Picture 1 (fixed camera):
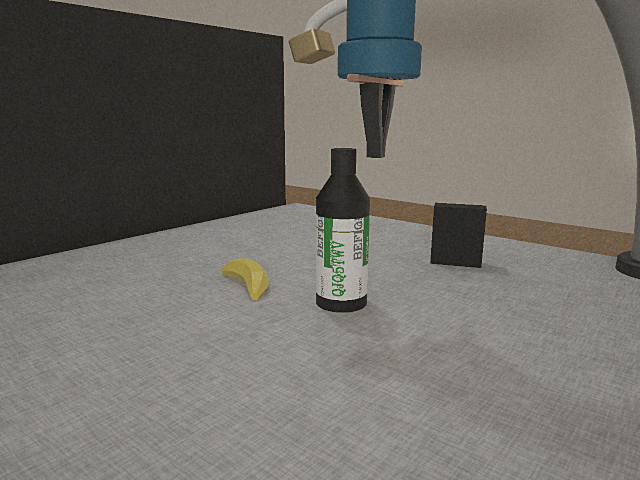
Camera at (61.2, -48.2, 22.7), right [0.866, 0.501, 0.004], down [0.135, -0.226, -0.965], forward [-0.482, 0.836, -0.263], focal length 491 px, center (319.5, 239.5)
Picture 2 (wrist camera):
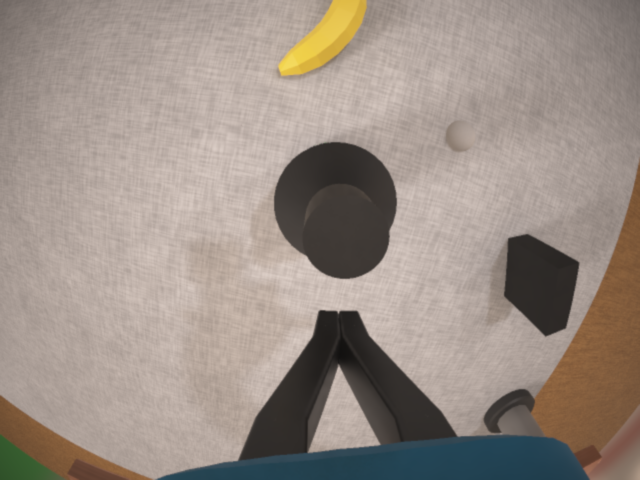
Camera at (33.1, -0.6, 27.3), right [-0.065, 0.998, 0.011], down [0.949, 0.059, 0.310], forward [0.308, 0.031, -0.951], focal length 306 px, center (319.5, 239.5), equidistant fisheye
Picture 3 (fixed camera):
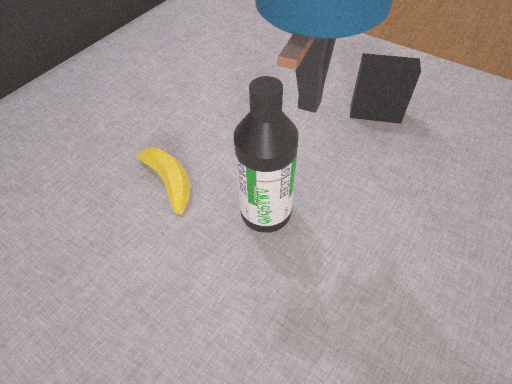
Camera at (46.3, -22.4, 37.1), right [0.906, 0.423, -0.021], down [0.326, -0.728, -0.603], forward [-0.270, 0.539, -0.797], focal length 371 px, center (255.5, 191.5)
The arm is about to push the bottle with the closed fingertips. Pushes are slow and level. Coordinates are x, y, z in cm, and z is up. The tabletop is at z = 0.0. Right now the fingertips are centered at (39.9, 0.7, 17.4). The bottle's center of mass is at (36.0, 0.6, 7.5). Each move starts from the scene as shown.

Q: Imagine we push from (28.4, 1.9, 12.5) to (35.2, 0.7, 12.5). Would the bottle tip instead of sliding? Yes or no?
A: Yes

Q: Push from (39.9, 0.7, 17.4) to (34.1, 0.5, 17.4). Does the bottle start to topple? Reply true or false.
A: true

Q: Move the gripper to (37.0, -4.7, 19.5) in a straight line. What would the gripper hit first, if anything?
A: Nothing

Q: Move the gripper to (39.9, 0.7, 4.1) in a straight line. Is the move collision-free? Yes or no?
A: No
